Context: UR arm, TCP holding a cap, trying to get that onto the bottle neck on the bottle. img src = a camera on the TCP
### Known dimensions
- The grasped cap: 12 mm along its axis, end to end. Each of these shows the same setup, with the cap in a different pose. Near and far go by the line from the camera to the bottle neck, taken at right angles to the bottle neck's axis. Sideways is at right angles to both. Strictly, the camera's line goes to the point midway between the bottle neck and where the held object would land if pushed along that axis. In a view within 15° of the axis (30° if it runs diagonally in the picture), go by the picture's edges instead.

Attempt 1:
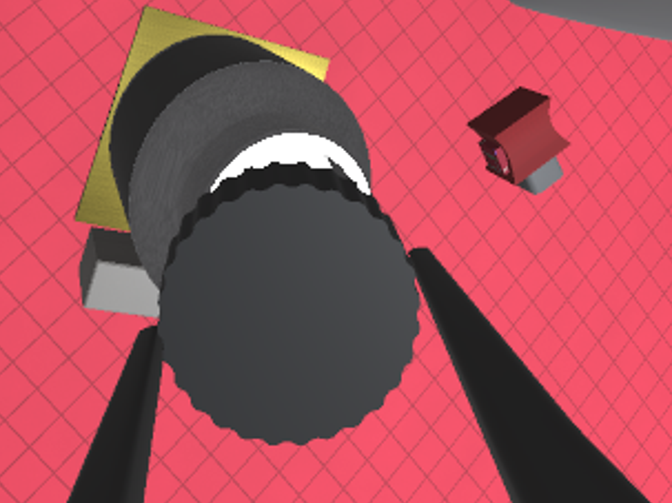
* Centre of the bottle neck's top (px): (288, 229)
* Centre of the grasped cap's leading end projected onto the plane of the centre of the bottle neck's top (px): (260, 245)

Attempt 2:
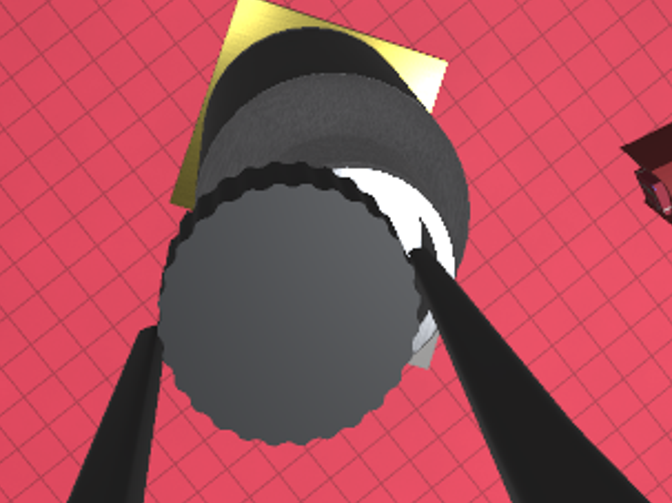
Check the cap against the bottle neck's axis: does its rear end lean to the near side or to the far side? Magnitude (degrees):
0°
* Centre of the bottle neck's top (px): (349, 272)
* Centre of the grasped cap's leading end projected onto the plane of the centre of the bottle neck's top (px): (285, 282)

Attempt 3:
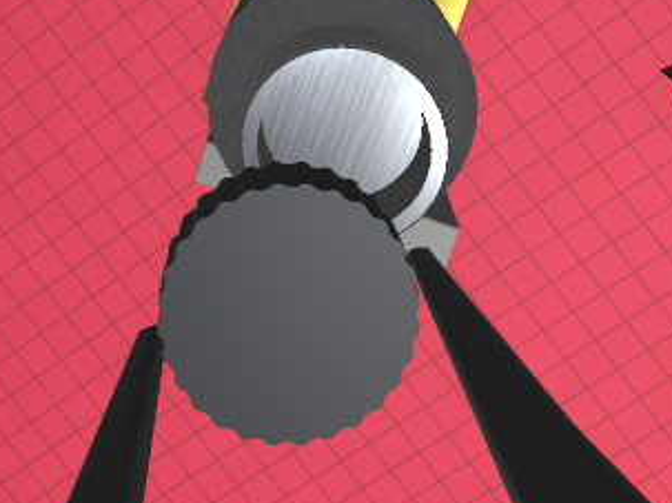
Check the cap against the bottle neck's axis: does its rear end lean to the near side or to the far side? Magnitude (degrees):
Near side, 3°
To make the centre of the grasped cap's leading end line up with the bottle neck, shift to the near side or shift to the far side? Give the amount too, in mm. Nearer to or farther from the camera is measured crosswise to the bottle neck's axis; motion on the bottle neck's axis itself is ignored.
Near side, 29.5 mm
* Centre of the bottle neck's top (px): (343, 148)
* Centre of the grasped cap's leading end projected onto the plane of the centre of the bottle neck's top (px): (288, 257)

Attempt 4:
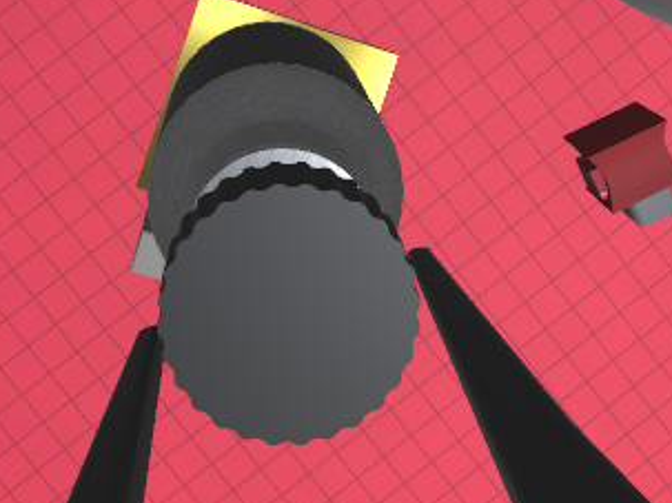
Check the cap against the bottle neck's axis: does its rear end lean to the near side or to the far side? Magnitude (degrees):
0°
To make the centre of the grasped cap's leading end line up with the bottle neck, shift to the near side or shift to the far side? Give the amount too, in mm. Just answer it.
0.0 mm
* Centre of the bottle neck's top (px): (281, 244)
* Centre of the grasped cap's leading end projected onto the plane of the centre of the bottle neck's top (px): (281, 244)

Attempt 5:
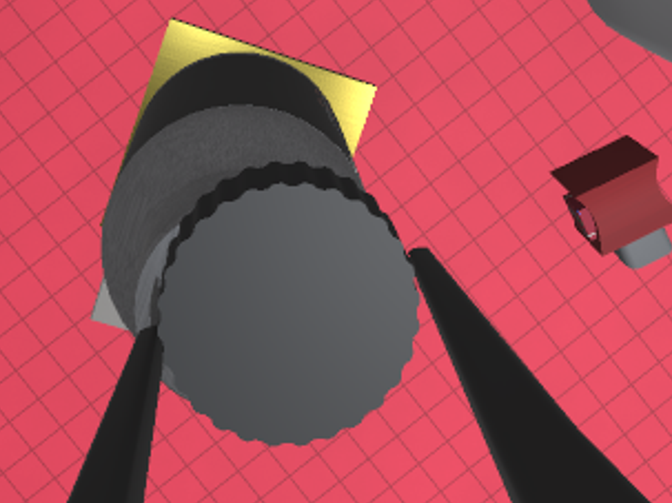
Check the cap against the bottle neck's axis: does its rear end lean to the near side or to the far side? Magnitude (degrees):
0°
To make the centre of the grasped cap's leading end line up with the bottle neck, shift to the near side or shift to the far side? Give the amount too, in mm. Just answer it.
Far side, 7.5 mm
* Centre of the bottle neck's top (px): (239, 308)
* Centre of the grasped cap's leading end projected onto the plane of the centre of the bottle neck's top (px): (284, 275)
